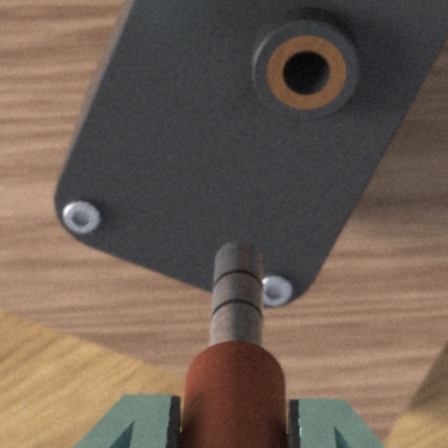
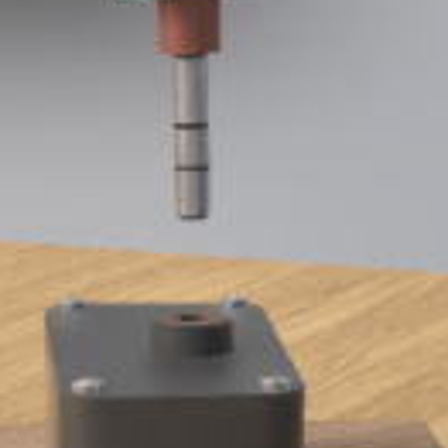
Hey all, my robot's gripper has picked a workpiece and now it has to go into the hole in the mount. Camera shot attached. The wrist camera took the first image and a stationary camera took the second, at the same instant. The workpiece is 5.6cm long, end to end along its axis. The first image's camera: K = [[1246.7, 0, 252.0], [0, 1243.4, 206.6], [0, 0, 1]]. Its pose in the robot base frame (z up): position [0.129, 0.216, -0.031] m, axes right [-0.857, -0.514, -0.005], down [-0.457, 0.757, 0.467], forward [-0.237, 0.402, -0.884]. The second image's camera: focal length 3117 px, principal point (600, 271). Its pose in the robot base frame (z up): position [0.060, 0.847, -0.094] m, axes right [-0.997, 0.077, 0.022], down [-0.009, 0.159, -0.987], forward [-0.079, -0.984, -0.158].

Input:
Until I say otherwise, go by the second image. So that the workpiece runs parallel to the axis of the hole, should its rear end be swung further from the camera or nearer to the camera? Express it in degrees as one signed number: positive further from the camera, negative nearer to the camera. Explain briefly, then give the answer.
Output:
If it were straight, the workpiece would be seen about 82° from end-on
It's seen about 84° from end-on
Its rear end leans 84 - 82 = 2° further from the camera, so its leading end points nearer to the camera
=> -2
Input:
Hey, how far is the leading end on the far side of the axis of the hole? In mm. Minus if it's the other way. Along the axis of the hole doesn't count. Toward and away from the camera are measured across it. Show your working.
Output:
The second image: leading end at (193, 219), hole at (192, 318)
The first image: leading end at (239, 258), hole at (306, 72)
Let g be the gap along the axis, d the offset away from the second image's camera, and s the offset to the right in the second image
s ≈ 0.2 mm
In the second image it looks 17.7 mm out along the axis: 0.98 g + 0.17 d = 17.7
In the first image it looks 23.6 mm out along the axis: 0.37 g - 0.77 d + 0.52 s = 23.6
Solving: g = 21.6 mm, d = -20.2 mm
=> -20.2
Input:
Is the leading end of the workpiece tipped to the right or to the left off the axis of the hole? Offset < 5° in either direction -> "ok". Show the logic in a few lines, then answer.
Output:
Leading end at (193, 219)
30 mm back along its center line: (190, 52)
If it were straight, that would be at (193, 53)
The difference has a component of 3.6 px to the left
At about 5.65 px/mm, that's 3.6 / 5.65 = 0.6 mm
Its rear end leans asin(0.6 / 30) = 1° that way, so its leading end points to the right
=> ok
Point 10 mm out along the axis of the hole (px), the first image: (309, 100)
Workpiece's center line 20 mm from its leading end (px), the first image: (236, 336)
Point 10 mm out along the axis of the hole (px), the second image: (192, 265)
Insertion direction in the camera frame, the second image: [-0.02, 0.99, 0.16]
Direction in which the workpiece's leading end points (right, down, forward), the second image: [0.00, 0.99, 0.12]
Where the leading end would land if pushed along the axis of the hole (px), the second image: (193, 337)
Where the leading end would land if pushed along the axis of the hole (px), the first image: (241, 185)
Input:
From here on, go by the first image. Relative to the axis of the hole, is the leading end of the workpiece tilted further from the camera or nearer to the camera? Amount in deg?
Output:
Further, 3°
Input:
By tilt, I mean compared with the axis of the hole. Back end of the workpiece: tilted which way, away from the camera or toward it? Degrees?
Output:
Toward the camera, 3°
